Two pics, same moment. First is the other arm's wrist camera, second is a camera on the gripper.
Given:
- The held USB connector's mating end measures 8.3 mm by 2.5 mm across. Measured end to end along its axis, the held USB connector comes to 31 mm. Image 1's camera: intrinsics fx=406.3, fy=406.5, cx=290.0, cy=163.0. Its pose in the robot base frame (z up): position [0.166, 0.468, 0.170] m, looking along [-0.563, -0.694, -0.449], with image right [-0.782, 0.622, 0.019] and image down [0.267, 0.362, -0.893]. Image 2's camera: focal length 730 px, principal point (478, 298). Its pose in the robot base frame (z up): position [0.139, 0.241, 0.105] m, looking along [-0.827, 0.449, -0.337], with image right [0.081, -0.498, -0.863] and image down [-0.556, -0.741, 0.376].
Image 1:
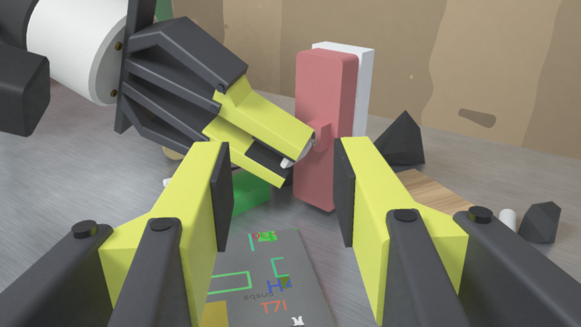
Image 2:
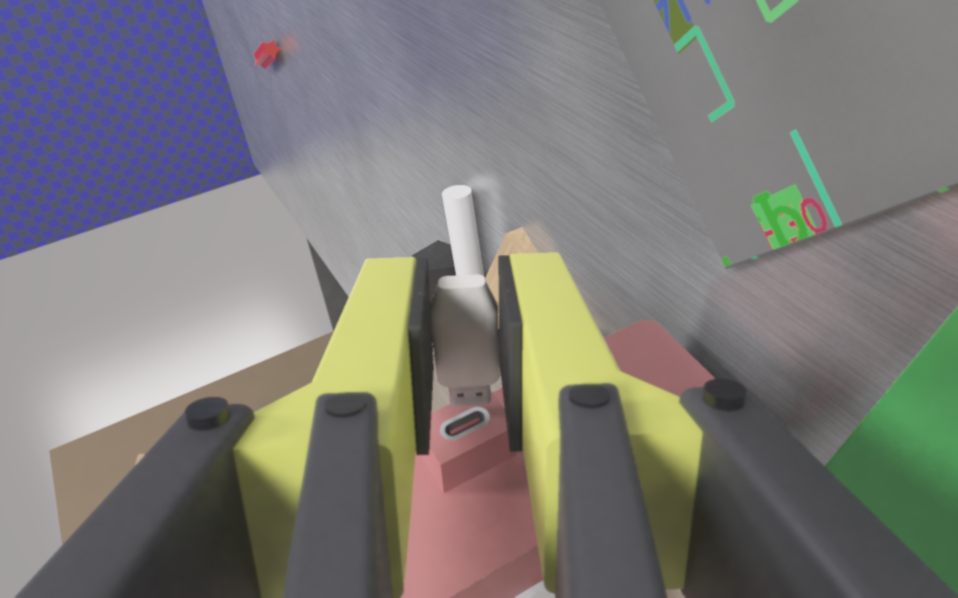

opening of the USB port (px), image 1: (313, 137)
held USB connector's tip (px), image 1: (311, 143)
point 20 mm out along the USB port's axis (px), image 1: (293, 147)
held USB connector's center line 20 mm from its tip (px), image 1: (294, 155)
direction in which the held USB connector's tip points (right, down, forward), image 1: [0.55, -0.40, 0.73]
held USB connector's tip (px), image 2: (470, 401)
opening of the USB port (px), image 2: (464, 423)
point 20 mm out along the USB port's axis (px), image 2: (461, 361)
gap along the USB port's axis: 3.7 mm
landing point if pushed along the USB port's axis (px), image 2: (471, 412)
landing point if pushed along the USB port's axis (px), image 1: (315, 142)
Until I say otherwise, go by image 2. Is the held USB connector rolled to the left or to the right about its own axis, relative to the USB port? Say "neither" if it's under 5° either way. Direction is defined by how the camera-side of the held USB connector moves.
left
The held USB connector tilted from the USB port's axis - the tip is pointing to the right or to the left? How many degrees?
1° right
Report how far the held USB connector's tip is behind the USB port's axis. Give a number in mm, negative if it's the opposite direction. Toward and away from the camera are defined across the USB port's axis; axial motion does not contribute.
+2.6
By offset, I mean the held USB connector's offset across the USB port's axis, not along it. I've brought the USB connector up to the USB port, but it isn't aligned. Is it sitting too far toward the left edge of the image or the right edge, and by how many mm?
The right edge, 1.4 mm
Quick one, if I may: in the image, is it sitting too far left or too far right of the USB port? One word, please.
right
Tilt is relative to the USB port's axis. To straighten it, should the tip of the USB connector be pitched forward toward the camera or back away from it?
The tip should be pitched back away from the camera.
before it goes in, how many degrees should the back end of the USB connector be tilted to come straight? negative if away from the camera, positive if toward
+7°
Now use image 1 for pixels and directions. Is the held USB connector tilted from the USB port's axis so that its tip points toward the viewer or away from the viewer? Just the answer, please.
away
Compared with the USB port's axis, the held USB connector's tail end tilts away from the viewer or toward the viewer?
toward
